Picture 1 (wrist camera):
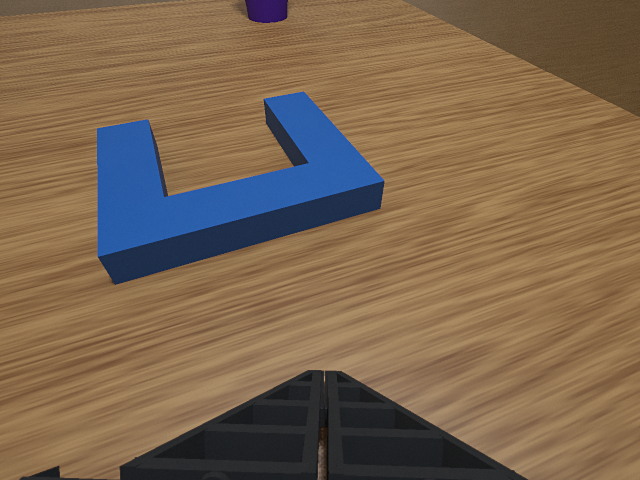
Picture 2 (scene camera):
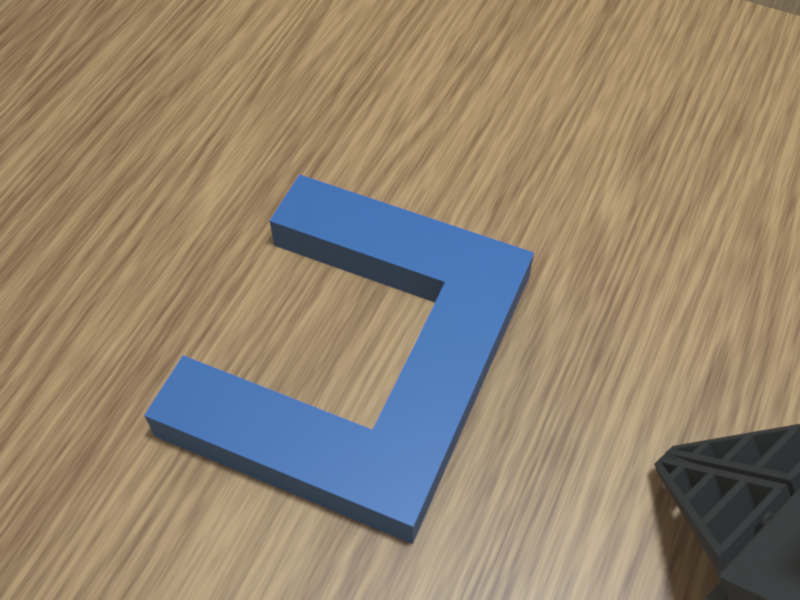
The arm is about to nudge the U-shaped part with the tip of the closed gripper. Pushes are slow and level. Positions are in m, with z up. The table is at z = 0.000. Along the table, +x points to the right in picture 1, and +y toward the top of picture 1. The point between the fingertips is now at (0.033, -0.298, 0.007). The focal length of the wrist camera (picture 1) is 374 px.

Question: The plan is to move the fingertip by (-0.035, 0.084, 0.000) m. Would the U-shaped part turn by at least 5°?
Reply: No

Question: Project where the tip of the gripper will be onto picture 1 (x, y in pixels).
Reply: (250, 208)

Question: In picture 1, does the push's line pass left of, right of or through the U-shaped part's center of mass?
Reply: Through it
